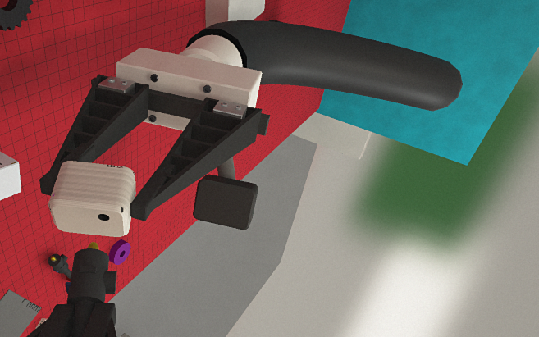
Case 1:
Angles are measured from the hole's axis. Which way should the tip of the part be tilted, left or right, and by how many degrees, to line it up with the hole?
Right, 5 degrees
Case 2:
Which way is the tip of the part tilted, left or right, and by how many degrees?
Left, 5 degrees
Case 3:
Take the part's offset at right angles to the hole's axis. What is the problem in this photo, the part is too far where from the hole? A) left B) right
A
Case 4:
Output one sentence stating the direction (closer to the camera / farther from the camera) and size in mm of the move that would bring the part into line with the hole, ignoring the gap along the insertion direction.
Move it 3 mm closer to the camera.
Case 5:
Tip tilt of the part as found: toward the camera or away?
As found, the tip is tilted 2° away from the camera.
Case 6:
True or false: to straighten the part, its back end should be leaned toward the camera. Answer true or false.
false
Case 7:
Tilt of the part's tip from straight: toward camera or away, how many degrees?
Away, 2°
